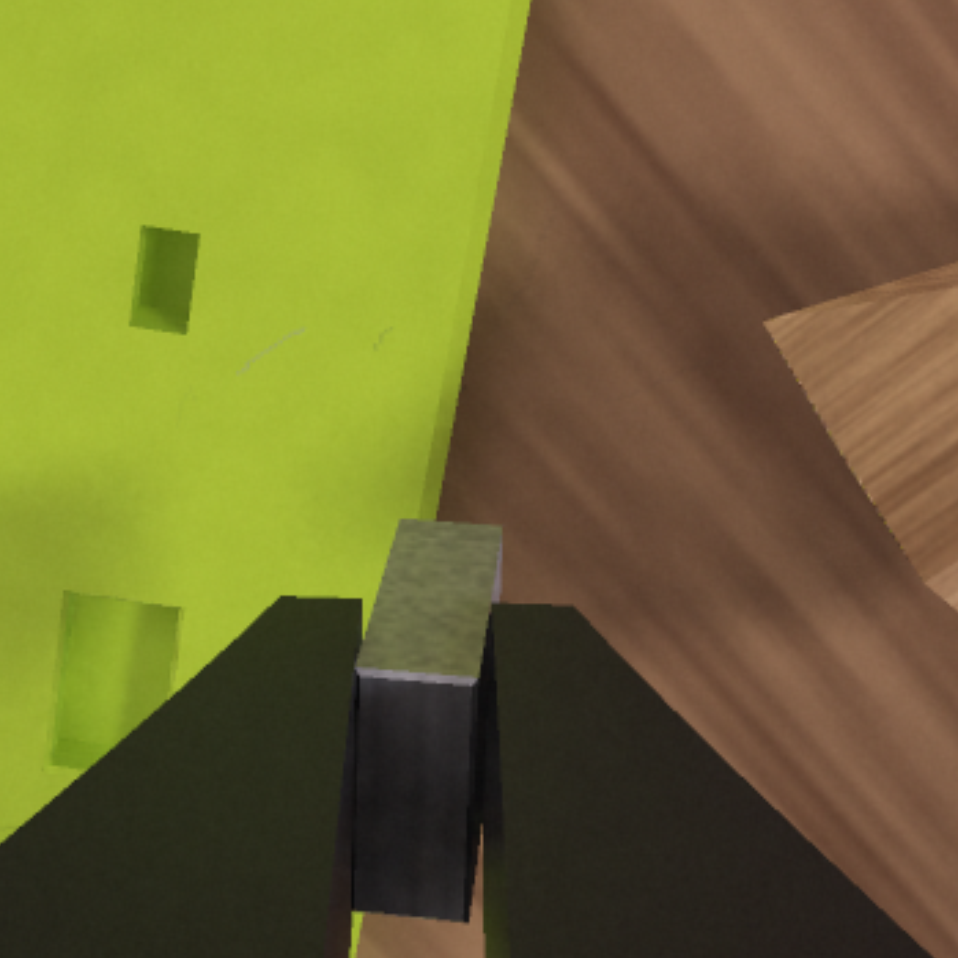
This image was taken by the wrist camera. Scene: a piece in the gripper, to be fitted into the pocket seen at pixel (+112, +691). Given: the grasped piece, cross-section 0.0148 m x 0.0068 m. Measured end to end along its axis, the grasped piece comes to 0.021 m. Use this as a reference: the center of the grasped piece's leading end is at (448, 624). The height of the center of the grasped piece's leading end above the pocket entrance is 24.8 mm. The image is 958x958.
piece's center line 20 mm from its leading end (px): (413, 790)
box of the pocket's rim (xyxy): [48, 595, 178, 784]
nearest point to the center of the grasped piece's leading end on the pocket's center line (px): (48, 904)
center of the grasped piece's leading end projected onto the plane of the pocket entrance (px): (449, 447)

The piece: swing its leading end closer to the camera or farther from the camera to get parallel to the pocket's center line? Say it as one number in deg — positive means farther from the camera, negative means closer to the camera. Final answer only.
-6

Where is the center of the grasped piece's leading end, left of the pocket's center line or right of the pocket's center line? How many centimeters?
right, 2.4 cm

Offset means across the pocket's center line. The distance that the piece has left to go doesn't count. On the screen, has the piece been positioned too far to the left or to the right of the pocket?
It has been positioned too far to the right.

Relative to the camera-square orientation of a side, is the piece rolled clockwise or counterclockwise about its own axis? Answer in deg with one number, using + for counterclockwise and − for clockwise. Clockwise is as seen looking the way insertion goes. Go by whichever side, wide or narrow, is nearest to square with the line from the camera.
9

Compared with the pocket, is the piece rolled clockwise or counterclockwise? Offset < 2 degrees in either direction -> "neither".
counterclockwise

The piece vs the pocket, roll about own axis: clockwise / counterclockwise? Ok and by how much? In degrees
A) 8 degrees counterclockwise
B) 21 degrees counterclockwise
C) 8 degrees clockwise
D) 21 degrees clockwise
A

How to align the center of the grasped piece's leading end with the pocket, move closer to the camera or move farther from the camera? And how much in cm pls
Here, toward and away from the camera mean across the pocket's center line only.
farther, 2.8 cm
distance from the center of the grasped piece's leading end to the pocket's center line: 3.6 cm
